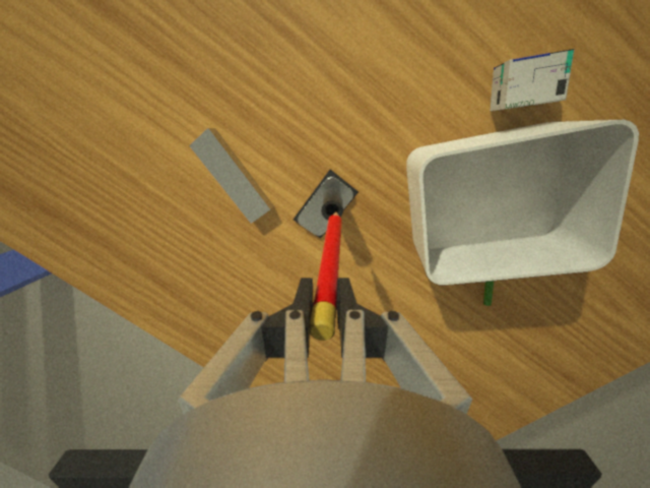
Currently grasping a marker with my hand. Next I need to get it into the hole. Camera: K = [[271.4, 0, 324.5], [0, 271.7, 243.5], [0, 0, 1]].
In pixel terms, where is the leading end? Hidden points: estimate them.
(336, 212)
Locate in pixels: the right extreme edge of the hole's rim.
(339, 211)
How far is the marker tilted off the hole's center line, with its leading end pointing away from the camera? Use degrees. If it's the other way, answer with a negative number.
0.1
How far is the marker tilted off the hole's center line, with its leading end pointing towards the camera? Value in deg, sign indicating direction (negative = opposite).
-0.1
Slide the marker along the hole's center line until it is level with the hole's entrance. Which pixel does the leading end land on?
(336, 210)
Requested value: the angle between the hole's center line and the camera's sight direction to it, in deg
20.5°
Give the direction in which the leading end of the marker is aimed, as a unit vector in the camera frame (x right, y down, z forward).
[0.08, -0.46, 0.89]
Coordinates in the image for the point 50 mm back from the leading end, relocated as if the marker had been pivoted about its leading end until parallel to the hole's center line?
(336, 237)
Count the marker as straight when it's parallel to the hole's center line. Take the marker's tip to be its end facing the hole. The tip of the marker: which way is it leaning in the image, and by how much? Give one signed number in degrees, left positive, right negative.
-2.5°
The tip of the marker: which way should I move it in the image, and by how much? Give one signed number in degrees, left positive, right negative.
2.5°
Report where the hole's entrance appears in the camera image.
(332, 211)
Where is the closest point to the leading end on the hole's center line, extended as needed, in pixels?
(332, 213)
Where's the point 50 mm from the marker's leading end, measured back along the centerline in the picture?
(333, 237)
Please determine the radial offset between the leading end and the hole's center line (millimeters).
3.6 mm
